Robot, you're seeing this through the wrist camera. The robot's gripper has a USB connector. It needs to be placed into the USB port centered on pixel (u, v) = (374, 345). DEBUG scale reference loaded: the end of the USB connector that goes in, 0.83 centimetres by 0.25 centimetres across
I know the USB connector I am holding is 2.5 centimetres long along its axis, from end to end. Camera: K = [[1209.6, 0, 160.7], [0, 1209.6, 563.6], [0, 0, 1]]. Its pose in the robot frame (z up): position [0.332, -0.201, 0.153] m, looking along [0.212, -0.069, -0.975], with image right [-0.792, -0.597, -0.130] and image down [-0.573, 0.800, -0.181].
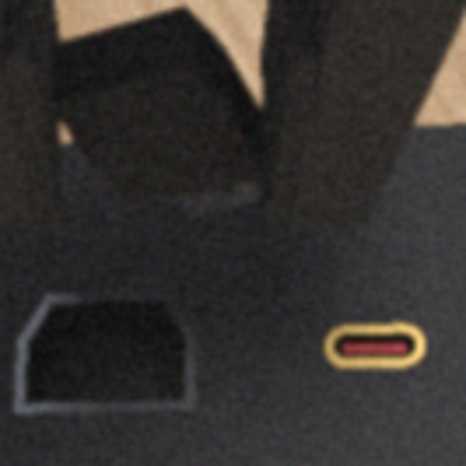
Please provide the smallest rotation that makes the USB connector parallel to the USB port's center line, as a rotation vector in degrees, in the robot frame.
[7, -14, 0]
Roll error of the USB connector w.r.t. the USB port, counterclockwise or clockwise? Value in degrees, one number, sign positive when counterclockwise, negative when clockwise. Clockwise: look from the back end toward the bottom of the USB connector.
3
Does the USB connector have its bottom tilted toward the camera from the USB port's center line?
yes
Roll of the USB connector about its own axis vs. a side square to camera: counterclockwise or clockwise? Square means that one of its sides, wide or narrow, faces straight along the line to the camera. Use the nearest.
clockwise
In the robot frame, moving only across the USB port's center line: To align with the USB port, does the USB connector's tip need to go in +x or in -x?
-x
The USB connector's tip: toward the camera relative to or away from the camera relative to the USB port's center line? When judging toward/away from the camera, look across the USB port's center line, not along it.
away
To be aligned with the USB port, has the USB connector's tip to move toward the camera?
yes
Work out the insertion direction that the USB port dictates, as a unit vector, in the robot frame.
[0.00, 0.00, -1.00]
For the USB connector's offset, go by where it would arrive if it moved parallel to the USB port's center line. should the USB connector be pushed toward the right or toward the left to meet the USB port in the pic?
toward the right
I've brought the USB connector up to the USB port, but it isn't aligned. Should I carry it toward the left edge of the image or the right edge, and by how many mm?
The right edge, 15.2 mm
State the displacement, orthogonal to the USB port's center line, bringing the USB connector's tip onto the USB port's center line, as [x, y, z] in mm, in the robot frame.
[-20.6, 1.7, 0.0]
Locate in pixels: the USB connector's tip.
(222, 199)
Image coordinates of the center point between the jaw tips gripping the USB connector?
(161, 137)
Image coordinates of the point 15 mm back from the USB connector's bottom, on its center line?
(166, 121)
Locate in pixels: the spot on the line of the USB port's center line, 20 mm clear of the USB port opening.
(384, 266)
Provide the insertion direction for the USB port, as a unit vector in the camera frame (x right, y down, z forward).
[0.13, 0.18, 0.97]
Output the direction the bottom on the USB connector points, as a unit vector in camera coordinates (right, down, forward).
[0.39, 0.21, 0.90]
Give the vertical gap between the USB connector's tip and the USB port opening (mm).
7.8 mm
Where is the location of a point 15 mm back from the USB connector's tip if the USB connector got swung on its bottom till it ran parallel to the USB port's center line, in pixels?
(208, 121)
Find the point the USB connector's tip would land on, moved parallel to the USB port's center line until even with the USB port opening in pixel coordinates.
(227, 233)
